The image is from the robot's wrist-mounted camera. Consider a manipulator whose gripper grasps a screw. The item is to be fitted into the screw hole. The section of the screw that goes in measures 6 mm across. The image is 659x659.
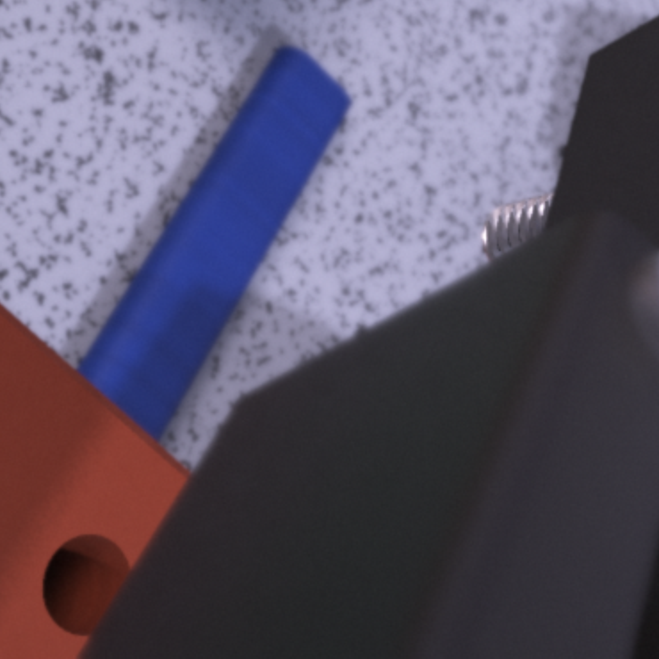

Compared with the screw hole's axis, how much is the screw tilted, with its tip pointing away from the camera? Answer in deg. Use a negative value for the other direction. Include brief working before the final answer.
If it were straight, the screw would be seen about 48° from end-on
It's seen about 45° from end-on
Its rear end leans 48 - 45 = 3° closer to the camera, so its tip points farther from the camera
Answer: +3
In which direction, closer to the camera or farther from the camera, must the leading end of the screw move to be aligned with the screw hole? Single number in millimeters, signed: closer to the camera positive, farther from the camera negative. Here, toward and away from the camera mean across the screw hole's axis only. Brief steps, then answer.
Tip at [508, 241], screw hole at [88, 584]
Gap along the axis ≈ 28.2 mm
Pushed straight in, it lands at [267, 294]
Its miss has a component of 214.5 px farther from the camera
Scale that way ≈ 10.66 px/mm
Offset = 214.5 / 10.66 = 20.1 mm
Answer: +20.1
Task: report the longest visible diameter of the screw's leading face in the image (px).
74 px
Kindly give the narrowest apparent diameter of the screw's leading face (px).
53 px
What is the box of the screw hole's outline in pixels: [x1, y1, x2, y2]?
[42, 534, 131, 635]
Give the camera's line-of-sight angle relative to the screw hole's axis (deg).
34°
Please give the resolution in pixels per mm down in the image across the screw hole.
13.5
